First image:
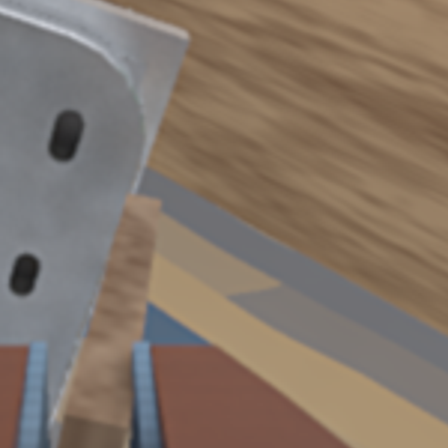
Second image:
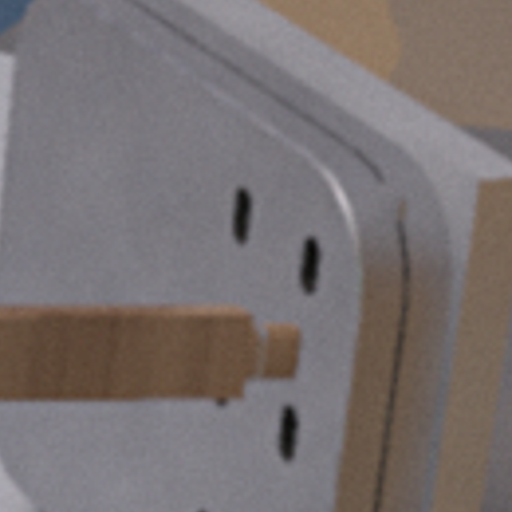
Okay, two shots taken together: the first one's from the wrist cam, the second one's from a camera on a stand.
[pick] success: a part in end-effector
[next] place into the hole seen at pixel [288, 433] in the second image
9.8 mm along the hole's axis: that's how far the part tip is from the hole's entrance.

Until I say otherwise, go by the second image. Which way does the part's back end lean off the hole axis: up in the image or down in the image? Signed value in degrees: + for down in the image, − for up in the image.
-6

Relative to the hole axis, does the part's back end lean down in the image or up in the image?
Up

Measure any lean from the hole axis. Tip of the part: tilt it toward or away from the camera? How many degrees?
Away, 3°

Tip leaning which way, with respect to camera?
Toward the camera.

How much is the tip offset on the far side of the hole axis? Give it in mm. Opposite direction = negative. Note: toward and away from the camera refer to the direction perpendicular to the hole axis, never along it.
-21

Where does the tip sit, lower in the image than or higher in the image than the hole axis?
Higher
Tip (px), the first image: (139, 219)
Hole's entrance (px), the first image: (24, 275)
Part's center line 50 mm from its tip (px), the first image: (106, 370)
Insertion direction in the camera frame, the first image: [0.04, -0.54, 0.84]
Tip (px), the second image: (293, 352)
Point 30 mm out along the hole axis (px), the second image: (90, 459)
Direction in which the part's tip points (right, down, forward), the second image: [0.93, 0.02, 0.37]
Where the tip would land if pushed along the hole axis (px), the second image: (359, 344)
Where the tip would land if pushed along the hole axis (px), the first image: (138, 196)

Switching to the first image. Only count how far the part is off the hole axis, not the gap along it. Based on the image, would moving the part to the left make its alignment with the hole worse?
No
